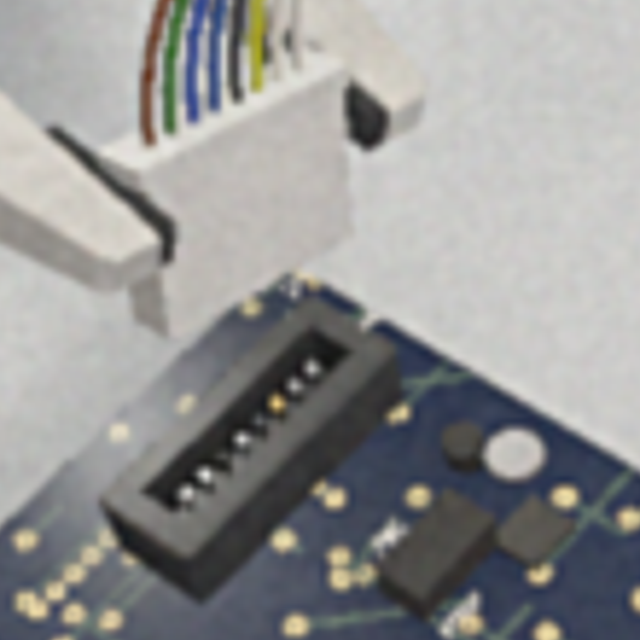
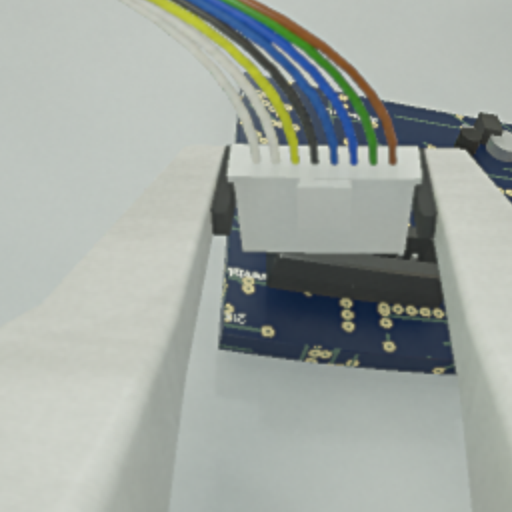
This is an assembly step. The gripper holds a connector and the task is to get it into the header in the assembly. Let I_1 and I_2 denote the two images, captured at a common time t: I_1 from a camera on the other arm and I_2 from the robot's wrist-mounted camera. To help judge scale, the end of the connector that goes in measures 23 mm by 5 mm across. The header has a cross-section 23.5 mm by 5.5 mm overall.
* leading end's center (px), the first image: (247, 279)
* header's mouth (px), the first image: (248, 420)
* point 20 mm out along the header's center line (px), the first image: (204, 275)
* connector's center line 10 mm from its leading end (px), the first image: (235, 182)
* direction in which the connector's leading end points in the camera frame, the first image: [0.02, 0.74, 0.67]
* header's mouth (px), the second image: (367, 242)
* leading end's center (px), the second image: (323, 240)
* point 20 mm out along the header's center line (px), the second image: (408, 149)
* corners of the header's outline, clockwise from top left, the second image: (295, 218), (432, 239), (438, 263), (295, 243)
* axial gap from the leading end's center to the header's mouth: 6.0 mm
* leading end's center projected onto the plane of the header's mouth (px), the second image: (313, 266)
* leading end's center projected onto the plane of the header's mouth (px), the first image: (258, 321)
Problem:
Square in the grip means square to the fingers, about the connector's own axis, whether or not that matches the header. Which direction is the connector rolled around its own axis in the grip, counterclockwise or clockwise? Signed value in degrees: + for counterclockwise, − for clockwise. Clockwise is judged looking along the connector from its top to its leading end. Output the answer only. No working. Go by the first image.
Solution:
0
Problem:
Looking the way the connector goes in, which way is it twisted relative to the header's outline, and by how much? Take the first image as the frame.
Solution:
Clockwise, 2°
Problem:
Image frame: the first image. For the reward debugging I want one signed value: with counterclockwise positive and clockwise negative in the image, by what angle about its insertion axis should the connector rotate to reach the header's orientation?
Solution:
2°
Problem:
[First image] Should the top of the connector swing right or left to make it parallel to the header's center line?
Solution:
left
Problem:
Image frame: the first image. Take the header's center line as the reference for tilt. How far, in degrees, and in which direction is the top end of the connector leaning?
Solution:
8° to the right
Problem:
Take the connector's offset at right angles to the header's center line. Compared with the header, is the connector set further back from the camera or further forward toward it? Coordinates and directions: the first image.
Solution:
Further back
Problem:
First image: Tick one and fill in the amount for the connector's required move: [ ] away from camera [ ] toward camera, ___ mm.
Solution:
Toward camera, 10.9 mm
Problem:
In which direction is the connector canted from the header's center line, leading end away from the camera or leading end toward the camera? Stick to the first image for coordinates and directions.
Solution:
toward
